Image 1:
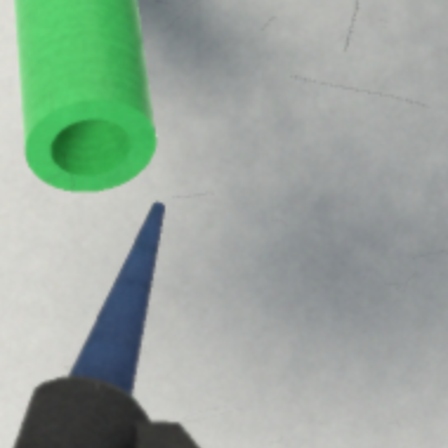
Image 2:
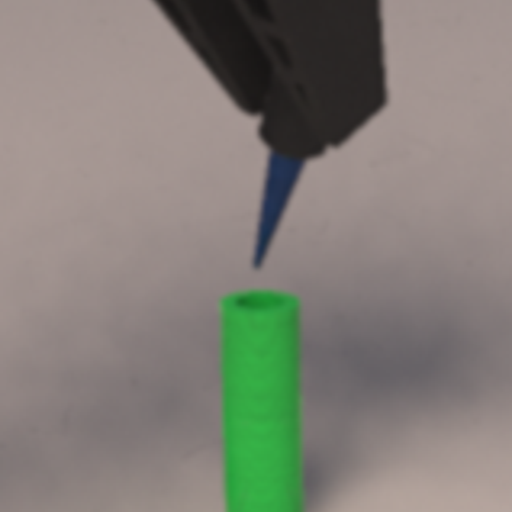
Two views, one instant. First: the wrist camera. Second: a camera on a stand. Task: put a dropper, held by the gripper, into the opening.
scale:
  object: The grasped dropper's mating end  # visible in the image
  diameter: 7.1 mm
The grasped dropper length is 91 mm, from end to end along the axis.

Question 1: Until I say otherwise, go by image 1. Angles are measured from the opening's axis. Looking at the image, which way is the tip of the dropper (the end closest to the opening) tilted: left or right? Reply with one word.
right
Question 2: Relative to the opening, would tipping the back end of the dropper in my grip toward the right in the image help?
Yes
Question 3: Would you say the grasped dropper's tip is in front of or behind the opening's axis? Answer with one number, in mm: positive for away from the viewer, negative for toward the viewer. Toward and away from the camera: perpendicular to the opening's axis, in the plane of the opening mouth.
6.5
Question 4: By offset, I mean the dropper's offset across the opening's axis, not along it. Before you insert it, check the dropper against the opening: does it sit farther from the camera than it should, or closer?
Farther
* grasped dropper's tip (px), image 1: [158, 206]
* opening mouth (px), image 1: [90, 148]
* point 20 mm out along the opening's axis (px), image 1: [107, 306]
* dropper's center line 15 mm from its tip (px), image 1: [121, 320]
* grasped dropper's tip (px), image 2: [256, 267]
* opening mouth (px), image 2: [259, 301]
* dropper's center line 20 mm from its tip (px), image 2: [283, 170]
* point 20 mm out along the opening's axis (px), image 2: [257, 189]
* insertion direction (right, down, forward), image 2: [-0.05, 0.93, 0.36]
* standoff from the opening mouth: 3.4 mm
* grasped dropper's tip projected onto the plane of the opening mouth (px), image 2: [256, 286]
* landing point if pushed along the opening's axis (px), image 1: [155, 181]
